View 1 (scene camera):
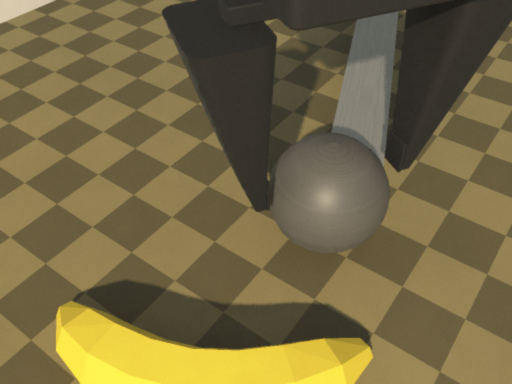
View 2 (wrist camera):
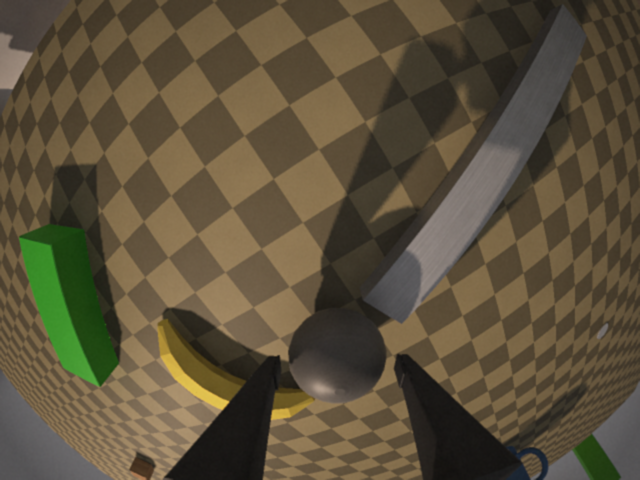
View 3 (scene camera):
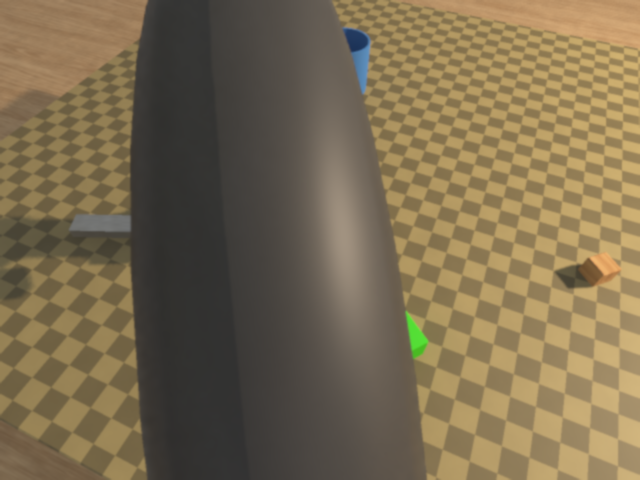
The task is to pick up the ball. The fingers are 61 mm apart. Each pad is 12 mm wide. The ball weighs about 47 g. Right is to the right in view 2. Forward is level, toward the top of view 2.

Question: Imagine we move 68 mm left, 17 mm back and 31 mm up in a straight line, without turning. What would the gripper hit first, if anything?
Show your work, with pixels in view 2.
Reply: Path of the gripper's tip: (338, 363) to (206, 417)
Height above the table: 33 mm to 63 mm
After 7 mm, a finger hits the ball at (383, 370).
Answer: The ball
